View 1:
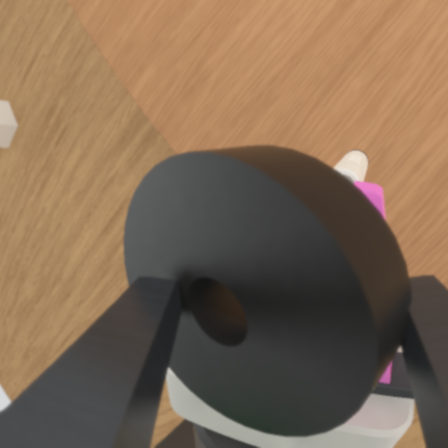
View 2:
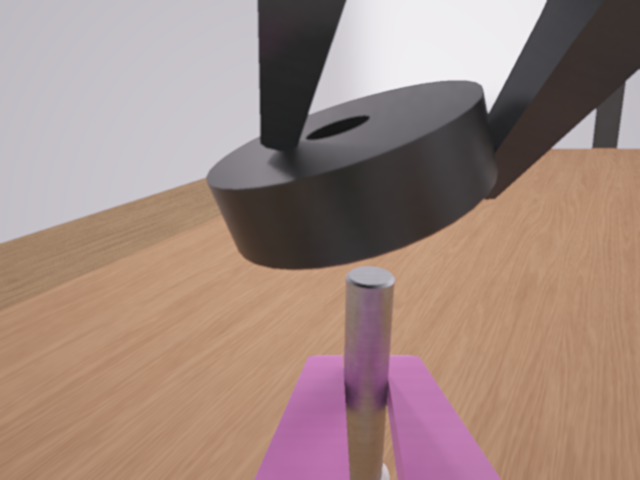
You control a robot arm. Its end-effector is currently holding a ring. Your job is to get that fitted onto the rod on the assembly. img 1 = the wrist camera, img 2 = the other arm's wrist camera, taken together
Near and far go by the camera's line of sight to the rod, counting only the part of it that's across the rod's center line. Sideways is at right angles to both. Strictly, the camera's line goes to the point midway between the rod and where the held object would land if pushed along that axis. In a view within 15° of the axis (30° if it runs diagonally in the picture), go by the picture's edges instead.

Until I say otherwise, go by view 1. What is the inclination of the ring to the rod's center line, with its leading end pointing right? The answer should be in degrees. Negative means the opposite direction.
15.6
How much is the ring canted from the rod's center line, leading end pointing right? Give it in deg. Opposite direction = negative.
15.6
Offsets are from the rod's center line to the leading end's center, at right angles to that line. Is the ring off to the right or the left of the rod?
It's off to the left.
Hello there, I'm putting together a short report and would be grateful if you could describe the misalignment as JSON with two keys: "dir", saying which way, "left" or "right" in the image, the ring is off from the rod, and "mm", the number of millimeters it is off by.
{"dir": "left", "mm": 1}
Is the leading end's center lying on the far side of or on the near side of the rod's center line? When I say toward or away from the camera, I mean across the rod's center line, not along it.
far side
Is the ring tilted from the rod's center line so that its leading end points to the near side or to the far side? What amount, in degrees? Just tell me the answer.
10.5° to the near side
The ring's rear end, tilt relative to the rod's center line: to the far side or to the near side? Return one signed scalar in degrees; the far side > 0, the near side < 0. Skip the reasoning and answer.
10.5
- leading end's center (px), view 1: (272, 281)
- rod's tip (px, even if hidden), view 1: (313, 235)
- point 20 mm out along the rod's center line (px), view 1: (286, 278)
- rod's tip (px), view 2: (370, 275)
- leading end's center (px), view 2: (359, 198)
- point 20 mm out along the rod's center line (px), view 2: (375, 168)
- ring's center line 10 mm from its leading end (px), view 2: (341, 141)
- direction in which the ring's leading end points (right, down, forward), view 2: [0.31, 0.86, 0.41]
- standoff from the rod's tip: 16 mm
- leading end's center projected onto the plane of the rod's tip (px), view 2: (356, 283)
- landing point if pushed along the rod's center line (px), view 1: (295, 248)
